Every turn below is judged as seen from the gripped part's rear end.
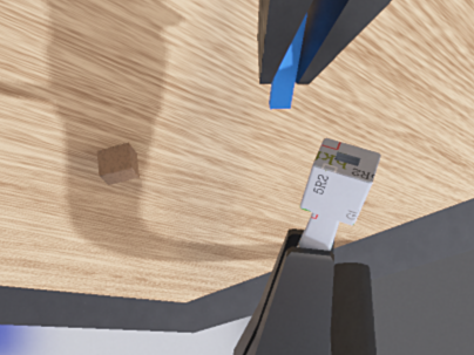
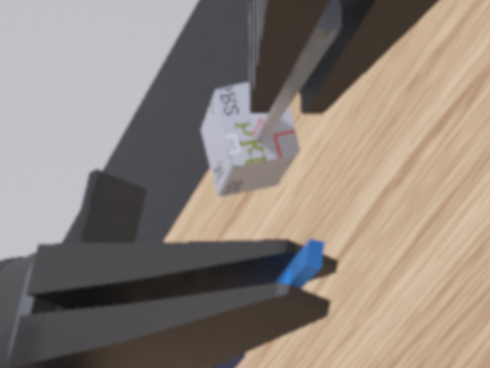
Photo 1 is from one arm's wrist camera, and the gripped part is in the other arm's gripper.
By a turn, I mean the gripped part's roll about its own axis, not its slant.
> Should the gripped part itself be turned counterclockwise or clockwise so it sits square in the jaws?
Clockwise
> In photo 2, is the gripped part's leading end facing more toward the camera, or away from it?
Away
